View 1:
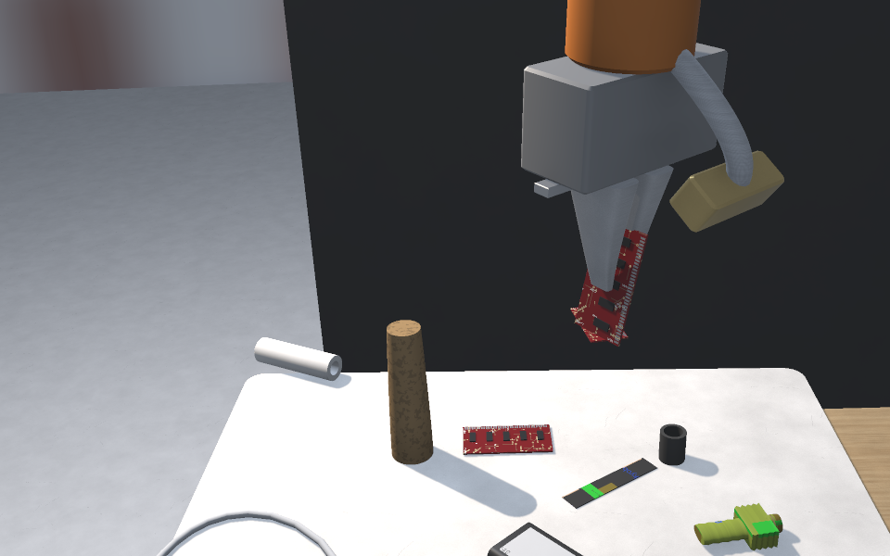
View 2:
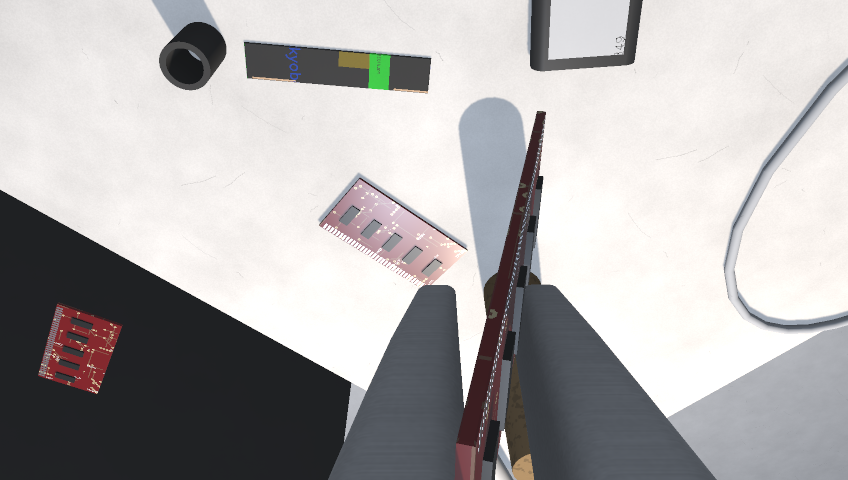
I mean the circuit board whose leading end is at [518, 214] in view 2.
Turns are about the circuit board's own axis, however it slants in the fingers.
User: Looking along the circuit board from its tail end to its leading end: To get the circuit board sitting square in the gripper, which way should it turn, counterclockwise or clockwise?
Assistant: clockwise
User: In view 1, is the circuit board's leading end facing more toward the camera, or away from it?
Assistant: toward
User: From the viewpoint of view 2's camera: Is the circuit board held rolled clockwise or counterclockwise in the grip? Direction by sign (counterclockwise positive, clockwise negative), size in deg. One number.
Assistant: -14
